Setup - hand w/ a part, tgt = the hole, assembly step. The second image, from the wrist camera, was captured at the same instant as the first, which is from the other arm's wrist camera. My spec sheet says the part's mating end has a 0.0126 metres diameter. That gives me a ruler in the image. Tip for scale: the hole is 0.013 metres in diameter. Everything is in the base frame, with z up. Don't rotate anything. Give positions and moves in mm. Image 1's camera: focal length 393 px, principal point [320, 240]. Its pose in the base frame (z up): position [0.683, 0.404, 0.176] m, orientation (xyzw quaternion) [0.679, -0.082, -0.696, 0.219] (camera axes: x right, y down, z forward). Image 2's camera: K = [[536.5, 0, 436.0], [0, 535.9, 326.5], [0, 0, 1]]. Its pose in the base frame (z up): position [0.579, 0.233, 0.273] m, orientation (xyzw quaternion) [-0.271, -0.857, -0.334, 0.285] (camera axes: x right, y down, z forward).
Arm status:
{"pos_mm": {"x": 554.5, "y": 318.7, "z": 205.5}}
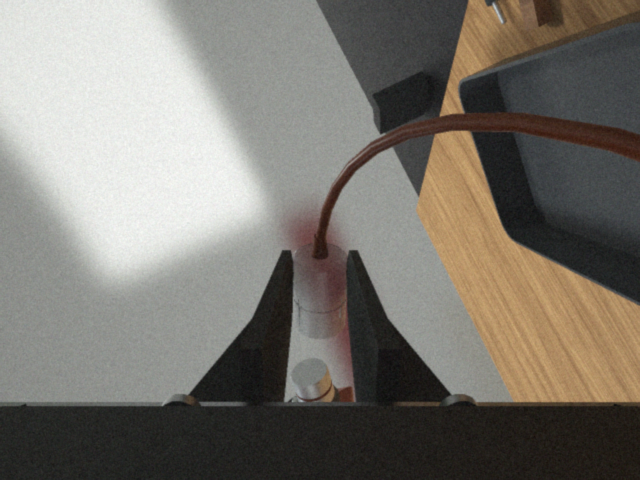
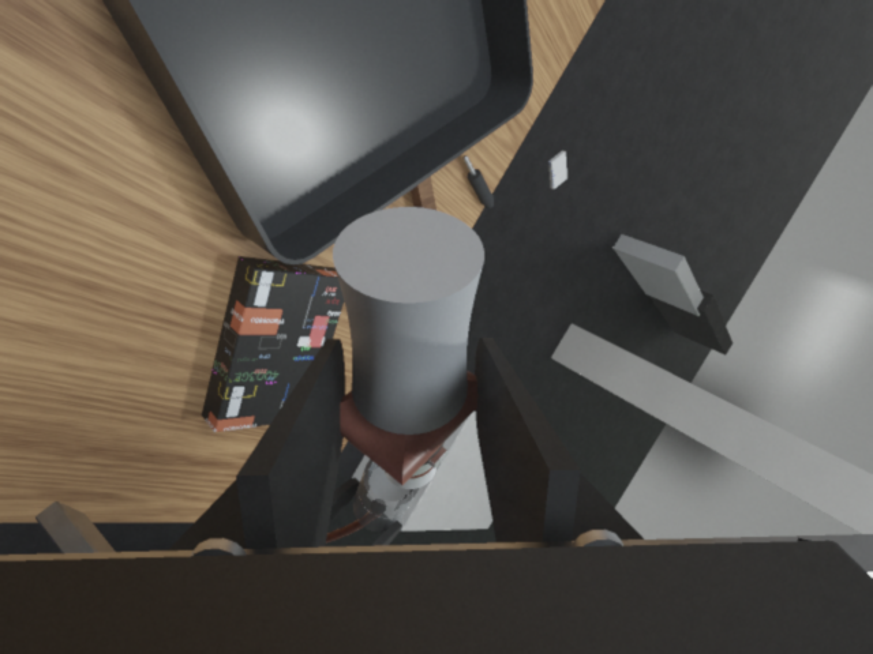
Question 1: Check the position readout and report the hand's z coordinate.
205.5 mm
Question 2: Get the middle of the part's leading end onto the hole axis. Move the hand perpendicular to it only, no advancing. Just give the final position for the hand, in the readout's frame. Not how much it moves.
{"x": 552.2, "y": 317.9, "z": 201.8}
